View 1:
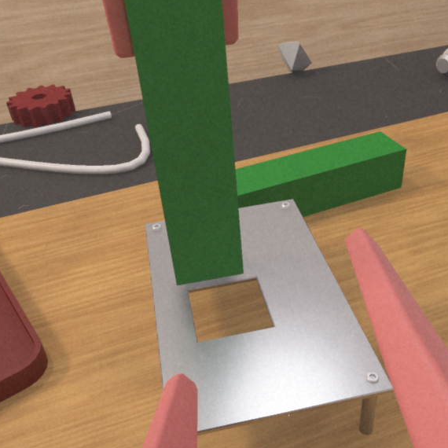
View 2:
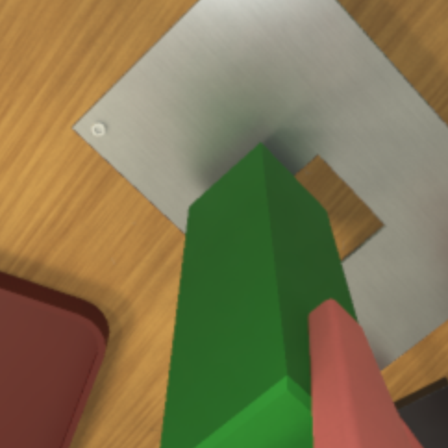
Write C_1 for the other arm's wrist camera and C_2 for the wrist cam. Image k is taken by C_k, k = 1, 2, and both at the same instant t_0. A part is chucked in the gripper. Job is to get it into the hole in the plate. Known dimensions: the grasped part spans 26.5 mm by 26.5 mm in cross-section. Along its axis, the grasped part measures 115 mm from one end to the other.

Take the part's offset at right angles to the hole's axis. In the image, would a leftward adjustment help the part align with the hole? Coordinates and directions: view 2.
No

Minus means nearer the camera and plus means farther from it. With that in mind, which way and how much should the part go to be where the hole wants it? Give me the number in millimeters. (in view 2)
+12.3 mm
